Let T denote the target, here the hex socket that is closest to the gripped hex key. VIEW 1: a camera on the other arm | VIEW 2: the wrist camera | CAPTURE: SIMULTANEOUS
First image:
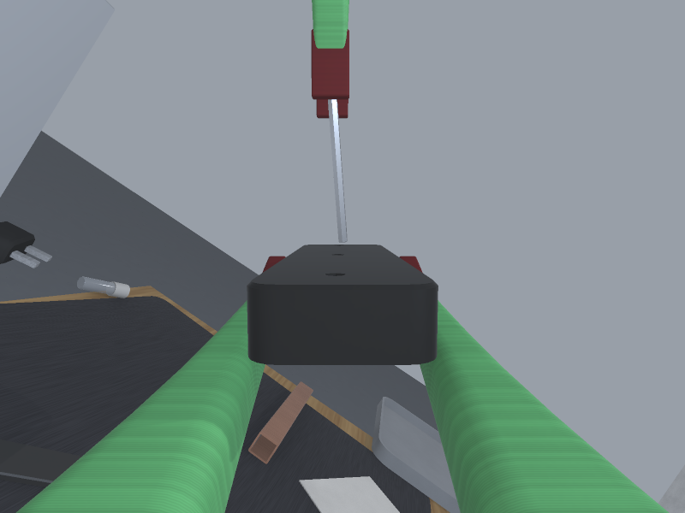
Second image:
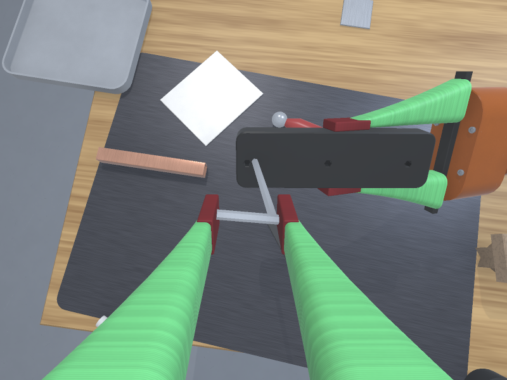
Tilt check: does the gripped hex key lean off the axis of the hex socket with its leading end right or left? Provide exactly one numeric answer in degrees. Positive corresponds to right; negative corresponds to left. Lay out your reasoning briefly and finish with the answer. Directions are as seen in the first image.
Leading end at [343, 241]
50 mm back along its center line: [335, 135]
If it were straight, that would be at [343, 136]
The difference has a component of 7.9 px left
At about 2.13 px/mm, that's 7.9 / 2.13 = 3.7 mm
Its back end leans asin(3.7 / 50) = 4° that way, so its leading end points right
So: +4
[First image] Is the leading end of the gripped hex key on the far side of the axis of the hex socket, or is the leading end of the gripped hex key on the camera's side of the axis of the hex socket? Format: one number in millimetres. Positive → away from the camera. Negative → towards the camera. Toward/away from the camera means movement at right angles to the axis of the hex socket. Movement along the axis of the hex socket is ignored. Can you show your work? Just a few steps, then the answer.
The first image: leading end at [343, 241], hex socket at [339, 245]
The second image: leading end at [254, 161], hex socket at [247, 163]
Let g be the gap along the axis, d the offset away from the first image's camera, and s the offset to the right in the first image
s ≈ 2.0 mm
In the first image it looks 1.6 mm out along the axis: 1.0 g + 0.06 d = 1.6
In the second image it looks 5.3 mm across the axis (right is positive): -1.0 d - 0.01 s = 5.3
Solving: g = 1.9 mm, d = -5.3 mm
So: -5.3
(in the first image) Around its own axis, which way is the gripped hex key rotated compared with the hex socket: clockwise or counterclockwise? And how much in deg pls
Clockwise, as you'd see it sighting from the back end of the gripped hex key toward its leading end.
Hard to tell from this view: somewhere between 33 degrees clockwise and 2 degrees counterclockwise. A closer look or another angle would help.
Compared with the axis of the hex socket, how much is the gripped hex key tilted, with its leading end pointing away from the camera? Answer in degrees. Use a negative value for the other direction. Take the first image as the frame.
+6
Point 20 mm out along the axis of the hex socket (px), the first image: [339, 204]
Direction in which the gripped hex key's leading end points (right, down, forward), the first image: [0.07, 0.98, 0.18]
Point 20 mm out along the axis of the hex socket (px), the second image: [247, 172]
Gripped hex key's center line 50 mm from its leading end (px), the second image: [265, 194]
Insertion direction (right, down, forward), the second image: [-0.02, -0.37, 0.93]
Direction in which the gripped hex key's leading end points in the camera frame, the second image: [-0.11, -0.44, 0.89]
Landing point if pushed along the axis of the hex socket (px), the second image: [254, 160]
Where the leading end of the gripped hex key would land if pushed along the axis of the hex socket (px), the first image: [343, 245]
